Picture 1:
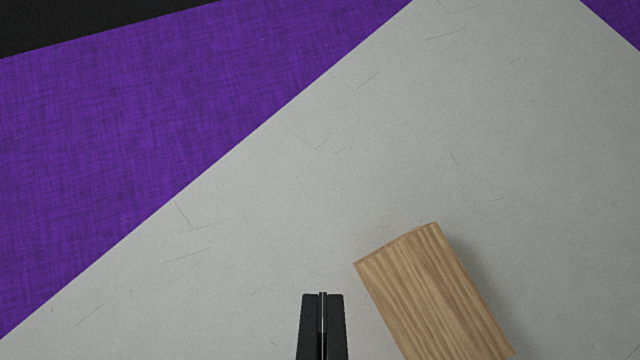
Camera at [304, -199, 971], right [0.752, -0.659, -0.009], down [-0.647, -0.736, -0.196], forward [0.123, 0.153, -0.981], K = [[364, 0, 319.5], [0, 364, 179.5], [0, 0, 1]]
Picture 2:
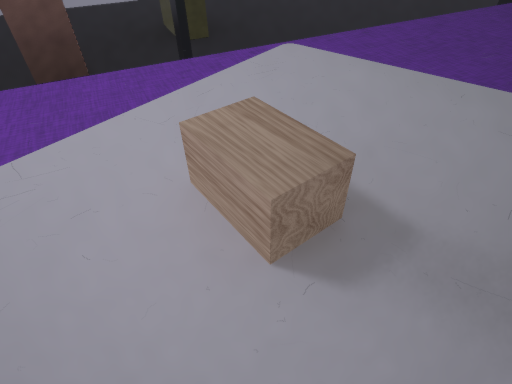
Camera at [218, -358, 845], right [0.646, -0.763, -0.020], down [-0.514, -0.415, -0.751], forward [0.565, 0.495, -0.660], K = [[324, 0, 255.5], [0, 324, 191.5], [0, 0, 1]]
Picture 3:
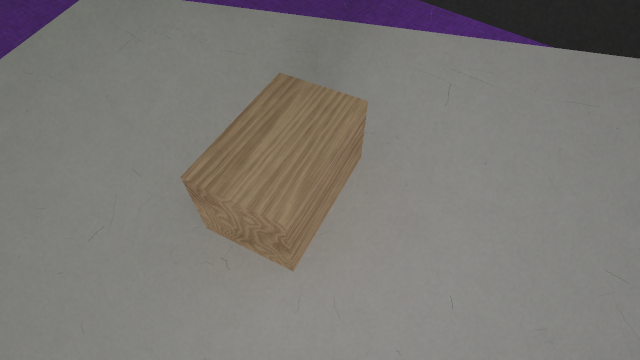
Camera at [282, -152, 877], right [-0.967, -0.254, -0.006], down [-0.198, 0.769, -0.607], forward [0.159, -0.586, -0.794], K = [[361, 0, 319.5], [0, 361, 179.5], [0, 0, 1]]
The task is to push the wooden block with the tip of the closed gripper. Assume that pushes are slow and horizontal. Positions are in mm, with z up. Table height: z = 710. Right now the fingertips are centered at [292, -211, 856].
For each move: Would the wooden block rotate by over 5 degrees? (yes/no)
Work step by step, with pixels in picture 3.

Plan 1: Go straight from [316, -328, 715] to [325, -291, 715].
Center of mass: [286, 165]
Path: [339, 113] to [312, 151]
The line of the push goes through the center of mass.
That leaves almost no lever to turn it.
Answer: no
